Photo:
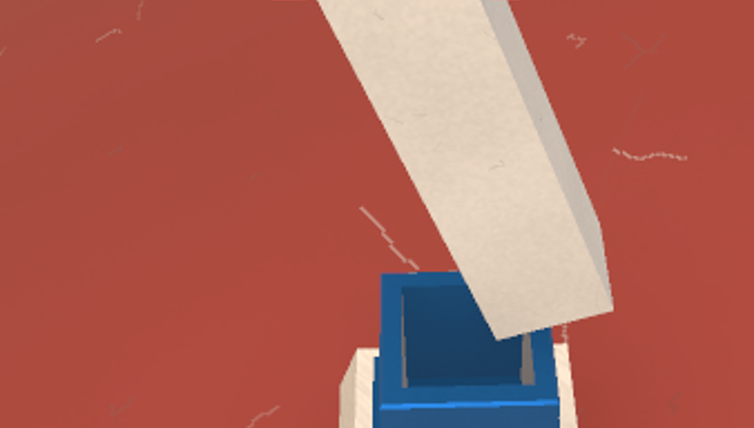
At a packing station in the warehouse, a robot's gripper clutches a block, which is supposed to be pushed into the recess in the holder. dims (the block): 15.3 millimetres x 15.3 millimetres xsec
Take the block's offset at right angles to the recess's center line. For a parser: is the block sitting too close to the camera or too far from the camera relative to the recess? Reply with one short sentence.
It is too far from the camera.
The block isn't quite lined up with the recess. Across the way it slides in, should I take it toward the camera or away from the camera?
toward
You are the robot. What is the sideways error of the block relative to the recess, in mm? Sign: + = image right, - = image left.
+10.7 mm
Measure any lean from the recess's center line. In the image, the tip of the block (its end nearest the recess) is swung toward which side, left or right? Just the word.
right
